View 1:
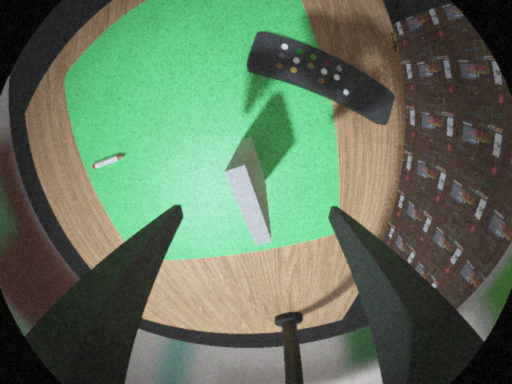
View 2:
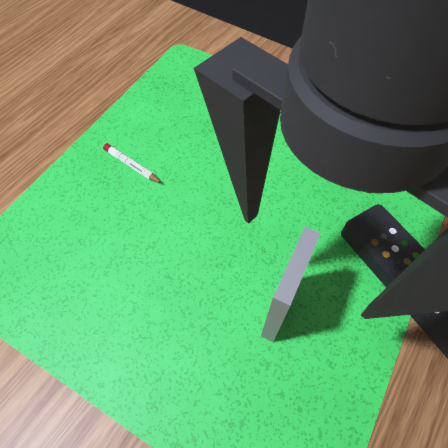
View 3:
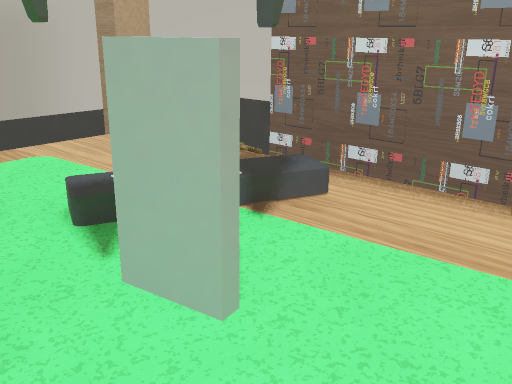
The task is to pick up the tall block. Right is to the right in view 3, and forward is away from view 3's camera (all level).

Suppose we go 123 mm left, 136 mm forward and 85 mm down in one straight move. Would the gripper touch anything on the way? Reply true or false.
false
